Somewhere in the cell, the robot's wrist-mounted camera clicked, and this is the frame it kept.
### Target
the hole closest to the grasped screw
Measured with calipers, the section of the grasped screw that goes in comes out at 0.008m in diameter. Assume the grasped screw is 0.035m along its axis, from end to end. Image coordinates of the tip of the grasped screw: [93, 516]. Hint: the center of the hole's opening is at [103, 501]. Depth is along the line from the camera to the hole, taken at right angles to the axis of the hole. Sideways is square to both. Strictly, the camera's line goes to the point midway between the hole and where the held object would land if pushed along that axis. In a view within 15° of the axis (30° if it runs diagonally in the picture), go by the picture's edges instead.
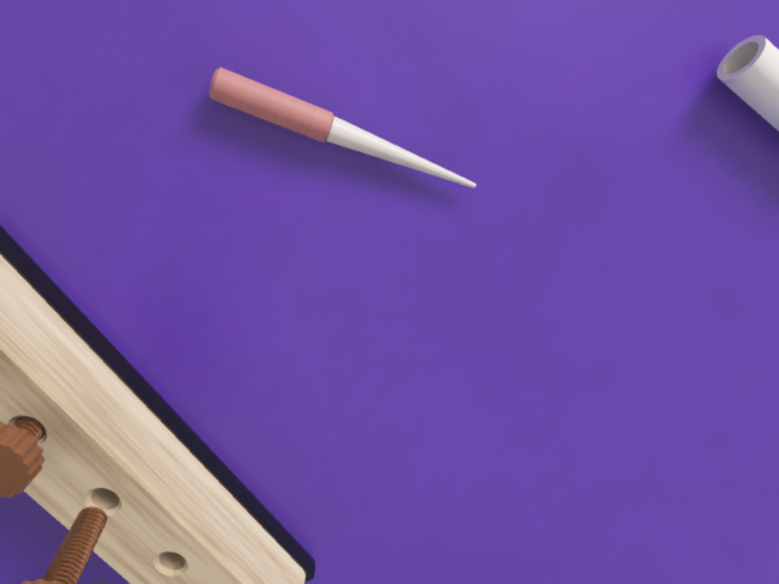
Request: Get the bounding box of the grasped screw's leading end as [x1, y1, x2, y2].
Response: [79, 506, 107, 526]
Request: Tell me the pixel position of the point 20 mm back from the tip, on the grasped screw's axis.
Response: [61, 578]
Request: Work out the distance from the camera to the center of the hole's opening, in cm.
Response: 18.8 cm
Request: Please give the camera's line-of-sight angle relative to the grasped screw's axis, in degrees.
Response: 48 degrees
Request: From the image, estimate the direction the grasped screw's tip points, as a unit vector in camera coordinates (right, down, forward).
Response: [-0.11, -0.38, 0.92]
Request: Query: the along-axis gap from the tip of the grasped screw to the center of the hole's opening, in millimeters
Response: 5.7 mm
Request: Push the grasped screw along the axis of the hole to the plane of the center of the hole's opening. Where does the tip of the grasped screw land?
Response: [103, 501]
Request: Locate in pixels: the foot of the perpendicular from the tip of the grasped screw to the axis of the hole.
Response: [93, 516]
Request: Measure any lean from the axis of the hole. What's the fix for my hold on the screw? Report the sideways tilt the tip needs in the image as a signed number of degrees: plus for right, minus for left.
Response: 5°
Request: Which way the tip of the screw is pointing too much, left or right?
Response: It points too much to the left.
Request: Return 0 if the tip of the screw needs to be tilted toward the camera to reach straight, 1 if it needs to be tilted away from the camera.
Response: 0
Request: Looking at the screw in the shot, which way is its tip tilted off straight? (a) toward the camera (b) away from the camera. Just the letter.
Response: b
